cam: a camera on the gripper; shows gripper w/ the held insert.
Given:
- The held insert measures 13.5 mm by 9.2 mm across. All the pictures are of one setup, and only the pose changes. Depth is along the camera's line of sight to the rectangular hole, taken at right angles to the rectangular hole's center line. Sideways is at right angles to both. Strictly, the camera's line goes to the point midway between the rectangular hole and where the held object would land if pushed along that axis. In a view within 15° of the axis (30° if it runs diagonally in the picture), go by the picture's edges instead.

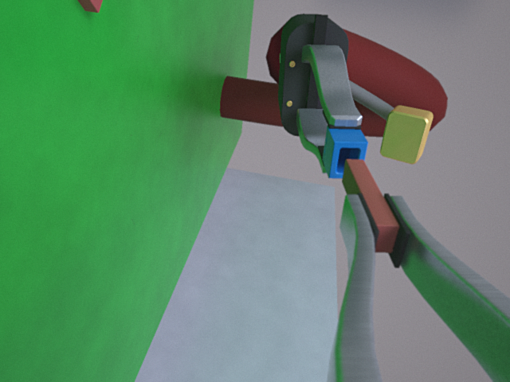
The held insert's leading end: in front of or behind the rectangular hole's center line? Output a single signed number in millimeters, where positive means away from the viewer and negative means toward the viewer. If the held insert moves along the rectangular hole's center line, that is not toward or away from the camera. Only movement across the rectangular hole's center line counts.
0

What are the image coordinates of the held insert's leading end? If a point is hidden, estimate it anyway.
[352, 171]

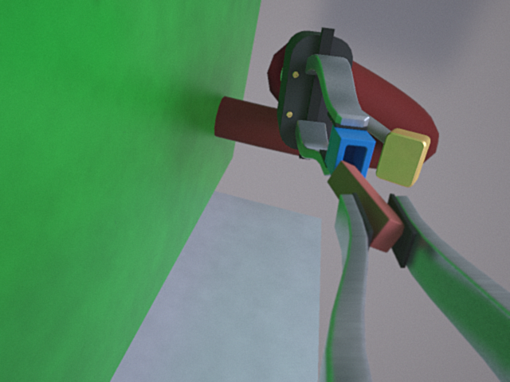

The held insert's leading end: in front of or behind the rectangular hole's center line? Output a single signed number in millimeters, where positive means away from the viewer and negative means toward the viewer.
+2

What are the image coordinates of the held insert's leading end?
[340, 174]

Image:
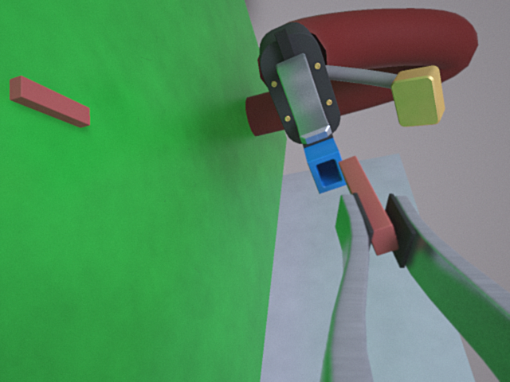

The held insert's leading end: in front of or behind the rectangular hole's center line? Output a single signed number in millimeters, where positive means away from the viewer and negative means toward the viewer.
-5

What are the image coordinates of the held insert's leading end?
[350, 169]

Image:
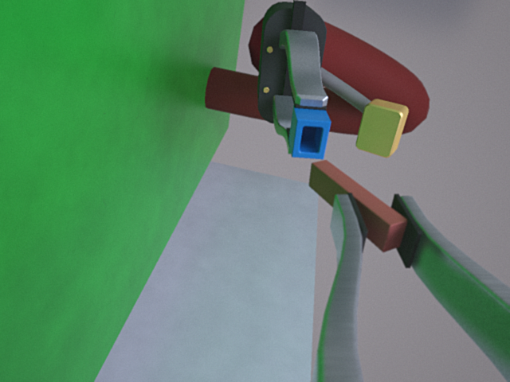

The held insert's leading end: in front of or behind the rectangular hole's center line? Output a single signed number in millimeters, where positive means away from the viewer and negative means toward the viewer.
+9

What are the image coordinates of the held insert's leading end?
[317, 173]

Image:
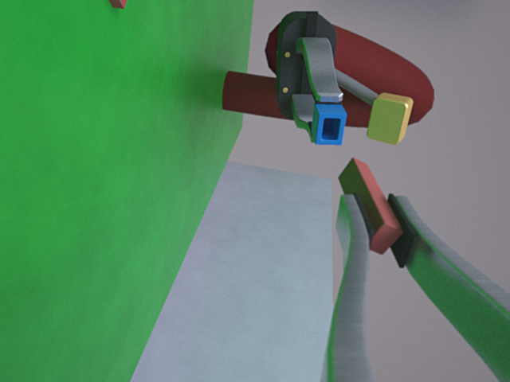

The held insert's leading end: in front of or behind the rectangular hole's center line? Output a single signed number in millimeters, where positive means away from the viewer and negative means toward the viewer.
-2

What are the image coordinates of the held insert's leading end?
[352, 171]

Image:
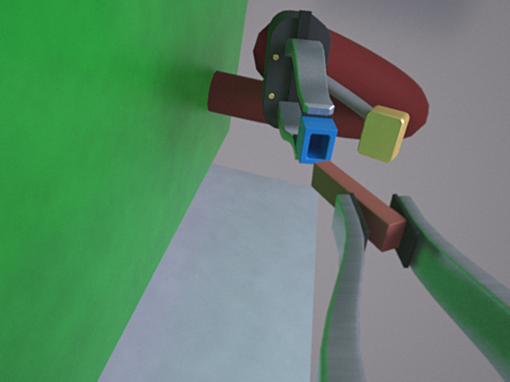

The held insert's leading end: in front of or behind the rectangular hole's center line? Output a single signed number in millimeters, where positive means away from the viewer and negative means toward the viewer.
+1

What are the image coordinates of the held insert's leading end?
[320, 173]

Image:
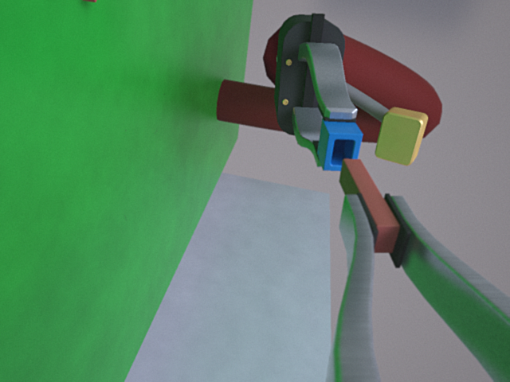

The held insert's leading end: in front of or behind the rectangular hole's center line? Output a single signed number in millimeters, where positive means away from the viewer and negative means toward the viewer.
+4

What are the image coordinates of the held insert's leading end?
[349, 170]

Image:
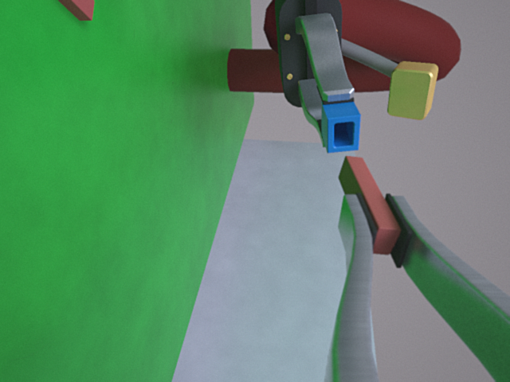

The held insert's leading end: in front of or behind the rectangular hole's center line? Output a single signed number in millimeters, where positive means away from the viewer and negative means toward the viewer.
+3

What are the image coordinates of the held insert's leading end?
[350, 167]
